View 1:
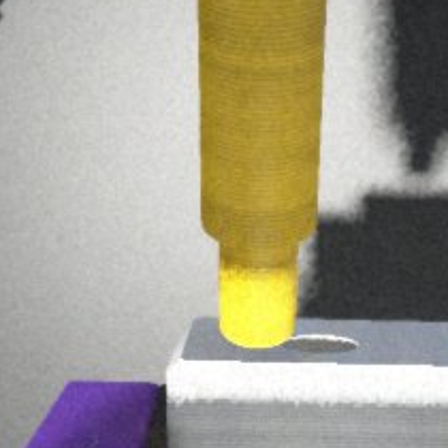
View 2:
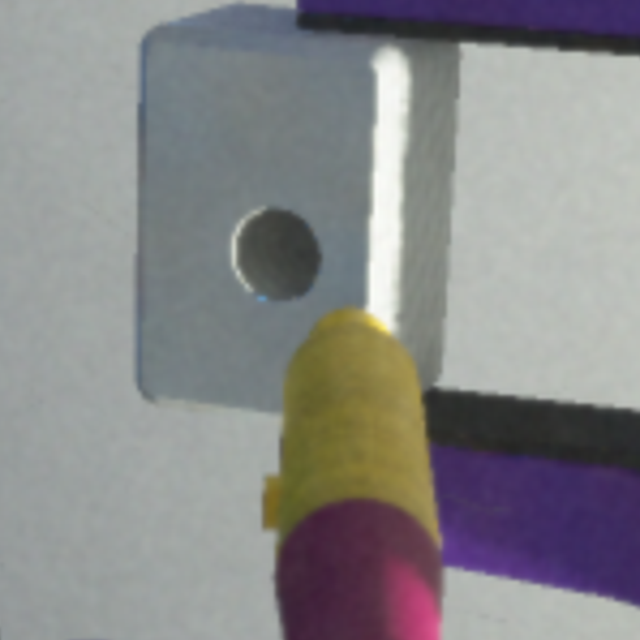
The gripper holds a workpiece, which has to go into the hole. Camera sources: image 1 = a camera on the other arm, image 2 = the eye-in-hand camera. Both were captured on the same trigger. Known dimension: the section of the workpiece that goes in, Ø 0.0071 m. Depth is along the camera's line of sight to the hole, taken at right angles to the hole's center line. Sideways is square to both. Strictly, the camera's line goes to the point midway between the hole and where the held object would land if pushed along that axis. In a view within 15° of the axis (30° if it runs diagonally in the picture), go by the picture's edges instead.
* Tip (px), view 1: [257, 327]
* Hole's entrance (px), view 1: [319, 344]
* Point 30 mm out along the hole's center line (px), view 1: [328, 31]
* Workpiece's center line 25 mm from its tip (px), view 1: [261, 71]
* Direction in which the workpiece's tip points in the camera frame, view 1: [-0.02, 0.80, 0.60]
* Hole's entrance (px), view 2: [276, 255]
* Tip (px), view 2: [349, 350]
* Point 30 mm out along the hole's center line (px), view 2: [115, 340]
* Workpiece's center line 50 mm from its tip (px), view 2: [358, 559]
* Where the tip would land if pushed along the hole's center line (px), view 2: [364, 340]
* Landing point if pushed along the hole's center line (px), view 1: [256, 362]
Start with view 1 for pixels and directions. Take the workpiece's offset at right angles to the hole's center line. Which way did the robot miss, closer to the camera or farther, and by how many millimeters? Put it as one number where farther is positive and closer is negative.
-7.9 mm
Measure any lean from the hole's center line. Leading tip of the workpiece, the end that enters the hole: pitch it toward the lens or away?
Toward the lens
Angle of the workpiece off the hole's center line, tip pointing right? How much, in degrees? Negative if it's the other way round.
0
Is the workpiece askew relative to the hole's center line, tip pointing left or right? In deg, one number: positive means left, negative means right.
0
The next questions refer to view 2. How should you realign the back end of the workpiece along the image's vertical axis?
Tilt it up
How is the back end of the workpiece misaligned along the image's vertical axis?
Tilted down
